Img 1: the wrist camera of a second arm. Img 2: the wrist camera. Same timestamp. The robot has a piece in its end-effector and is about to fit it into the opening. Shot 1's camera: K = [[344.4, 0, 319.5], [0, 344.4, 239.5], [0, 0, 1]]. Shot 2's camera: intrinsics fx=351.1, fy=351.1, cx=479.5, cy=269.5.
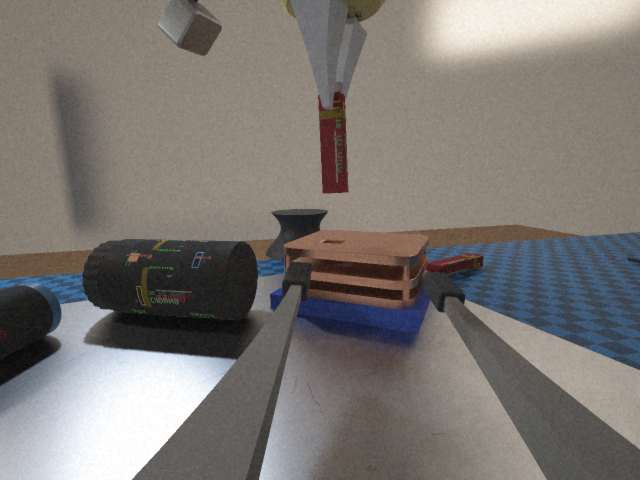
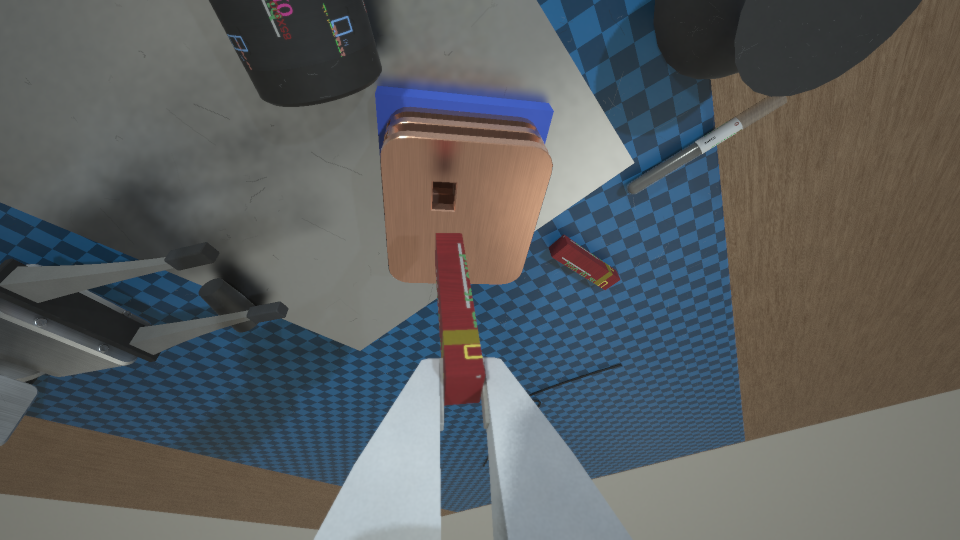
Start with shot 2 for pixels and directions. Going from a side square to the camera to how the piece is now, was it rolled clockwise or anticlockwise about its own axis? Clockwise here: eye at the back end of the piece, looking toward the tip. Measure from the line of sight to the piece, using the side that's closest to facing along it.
Clockwise

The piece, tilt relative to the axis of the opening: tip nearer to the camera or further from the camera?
Further

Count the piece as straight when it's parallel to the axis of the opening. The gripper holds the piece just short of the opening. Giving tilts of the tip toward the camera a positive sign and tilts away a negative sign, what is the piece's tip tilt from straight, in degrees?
-3°

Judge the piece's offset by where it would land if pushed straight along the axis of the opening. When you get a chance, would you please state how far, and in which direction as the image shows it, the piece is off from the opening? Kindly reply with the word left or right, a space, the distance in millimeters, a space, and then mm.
right 1.0 mm

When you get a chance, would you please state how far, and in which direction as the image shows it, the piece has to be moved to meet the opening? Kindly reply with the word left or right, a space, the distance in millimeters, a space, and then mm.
left 1.0 mm

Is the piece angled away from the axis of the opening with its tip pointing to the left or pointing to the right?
Left

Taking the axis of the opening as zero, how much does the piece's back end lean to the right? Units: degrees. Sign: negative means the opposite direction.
2

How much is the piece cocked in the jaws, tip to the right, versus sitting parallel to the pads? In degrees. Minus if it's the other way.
-3

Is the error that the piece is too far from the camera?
Yes

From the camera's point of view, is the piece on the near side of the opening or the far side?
The far side.
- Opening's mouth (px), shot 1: (332, 241)
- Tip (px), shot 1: (335, 193)
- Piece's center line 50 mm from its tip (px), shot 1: (332, 124)
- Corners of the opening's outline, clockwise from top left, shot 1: (319, 242), (325, 239), (345, 240), (340, 243)
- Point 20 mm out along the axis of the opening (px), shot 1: (332, 216)
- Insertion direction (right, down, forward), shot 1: [0.02, 0.98, 0.19]
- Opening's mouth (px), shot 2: (443, 197)
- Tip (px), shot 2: (448, 247)
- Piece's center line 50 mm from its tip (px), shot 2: (457, 336)
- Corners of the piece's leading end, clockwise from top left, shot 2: (435, 233), (462, 233), (459, 261), (434, 261)
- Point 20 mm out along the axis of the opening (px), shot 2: (444, 220)
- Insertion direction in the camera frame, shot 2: [-0.09, -0.71, 0.70]
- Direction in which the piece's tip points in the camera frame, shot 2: [-0.14, -0.67, 0.73]
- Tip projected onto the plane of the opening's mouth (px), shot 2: (445, 201)
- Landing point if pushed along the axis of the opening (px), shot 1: (336, 241)
